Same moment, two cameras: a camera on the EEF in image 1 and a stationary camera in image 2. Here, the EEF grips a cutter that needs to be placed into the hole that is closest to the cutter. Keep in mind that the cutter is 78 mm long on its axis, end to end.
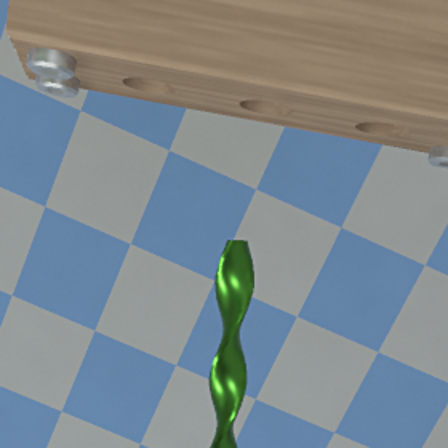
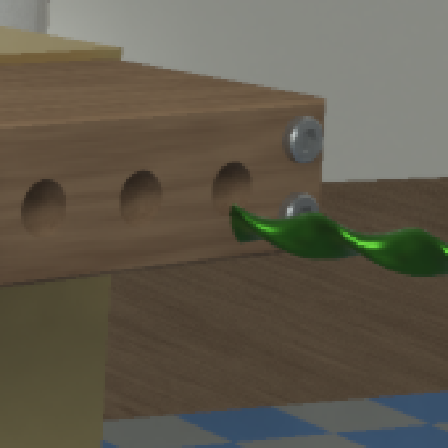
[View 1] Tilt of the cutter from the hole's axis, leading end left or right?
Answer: Left
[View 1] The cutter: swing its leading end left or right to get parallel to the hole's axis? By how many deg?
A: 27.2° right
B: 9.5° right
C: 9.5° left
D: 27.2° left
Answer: B
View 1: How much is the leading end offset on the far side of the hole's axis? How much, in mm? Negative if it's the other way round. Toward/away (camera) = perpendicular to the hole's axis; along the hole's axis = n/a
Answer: 0
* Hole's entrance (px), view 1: (266, 107)
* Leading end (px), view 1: (237, 240)
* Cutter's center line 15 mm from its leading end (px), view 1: (230, 344)
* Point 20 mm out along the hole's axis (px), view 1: (231, 256)
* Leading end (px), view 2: (237, 223)
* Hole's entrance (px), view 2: (140, 198)
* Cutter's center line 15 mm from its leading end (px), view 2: (336, 239)
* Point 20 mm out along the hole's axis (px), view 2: (248, 224)
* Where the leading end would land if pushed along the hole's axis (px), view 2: (142, 201)
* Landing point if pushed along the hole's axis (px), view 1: (268, 108)
